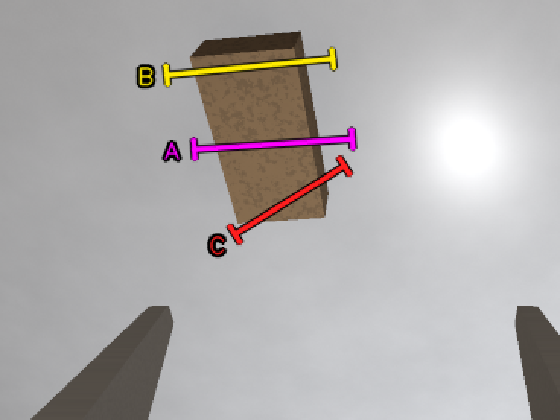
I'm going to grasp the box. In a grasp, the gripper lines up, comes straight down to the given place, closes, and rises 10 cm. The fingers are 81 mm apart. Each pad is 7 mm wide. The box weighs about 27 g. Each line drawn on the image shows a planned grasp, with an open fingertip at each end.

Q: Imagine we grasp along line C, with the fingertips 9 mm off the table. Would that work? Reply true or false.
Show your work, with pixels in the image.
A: Open fingertips: [234, 234] and [344, 166]
Way in: clear.
The fingers overlap it by 14 mm from their tips.
They meet a corner or a slope.
That's too steep for friction to hold.
Answer: false
